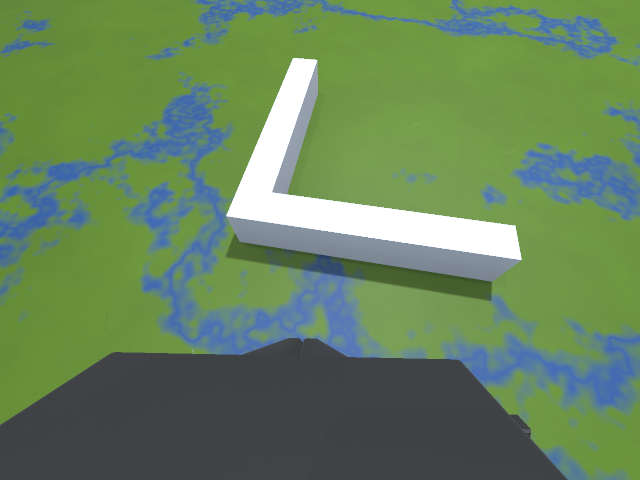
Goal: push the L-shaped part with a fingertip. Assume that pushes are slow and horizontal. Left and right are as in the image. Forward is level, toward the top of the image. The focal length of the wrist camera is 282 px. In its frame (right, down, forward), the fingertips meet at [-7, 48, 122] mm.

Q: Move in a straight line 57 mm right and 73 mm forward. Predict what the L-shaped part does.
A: It slides, and turns counterclockwise by about 20° (seen from above).
